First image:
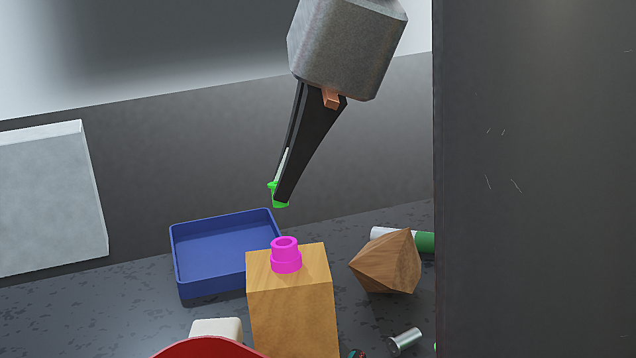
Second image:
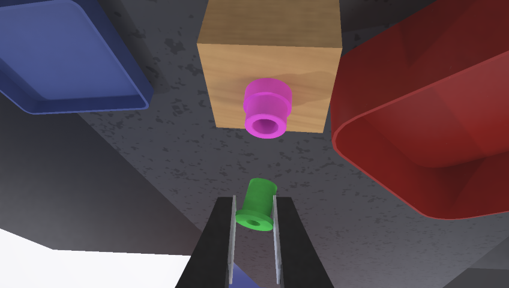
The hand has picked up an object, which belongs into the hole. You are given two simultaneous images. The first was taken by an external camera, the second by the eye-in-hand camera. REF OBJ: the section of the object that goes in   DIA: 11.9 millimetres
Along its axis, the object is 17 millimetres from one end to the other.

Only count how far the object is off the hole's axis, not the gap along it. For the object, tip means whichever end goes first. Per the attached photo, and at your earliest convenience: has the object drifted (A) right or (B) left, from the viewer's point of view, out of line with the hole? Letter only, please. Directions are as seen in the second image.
A
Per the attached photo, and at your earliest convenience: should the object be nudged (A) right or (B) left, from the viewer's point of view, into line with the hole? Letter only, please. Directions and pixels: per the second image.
B
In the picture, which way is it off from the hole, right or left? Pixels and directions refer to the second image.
right
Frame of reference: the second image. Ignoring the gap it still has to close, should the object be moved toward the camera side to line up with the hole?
No
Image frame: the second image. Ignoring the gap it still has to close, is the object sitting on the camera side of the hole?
Yes
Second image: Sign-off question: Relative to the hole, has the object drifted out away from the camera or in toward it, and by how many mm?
In toward the camera, 1 mm
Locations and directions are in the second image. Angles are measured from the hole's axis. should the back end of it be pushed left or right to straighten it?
right
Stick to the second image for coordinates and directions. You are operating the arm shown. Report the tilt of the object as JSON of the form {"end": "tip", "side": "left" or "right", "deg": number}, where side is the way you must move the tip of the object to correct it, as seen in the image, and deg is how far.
{"end": "tip", "side": "left", "deg": 9}
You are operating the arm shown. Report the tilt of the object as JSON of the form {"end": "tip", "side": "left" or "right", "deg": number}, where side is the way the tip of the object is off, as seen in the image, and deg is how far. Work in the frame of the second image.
{"end": "tip", "side": "right", "deg": 9}
